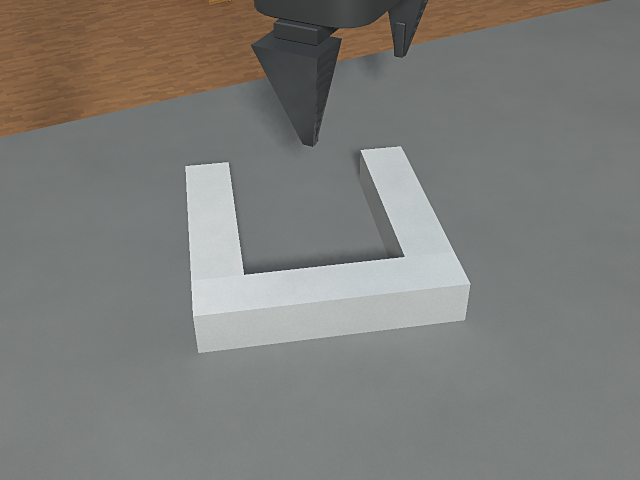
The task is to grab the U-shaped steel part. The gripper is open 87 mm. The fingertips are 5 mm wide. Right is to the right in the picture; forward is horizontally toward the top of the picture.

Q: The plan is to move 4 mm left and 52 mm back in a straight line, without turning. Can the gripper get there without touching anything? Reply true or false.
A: true
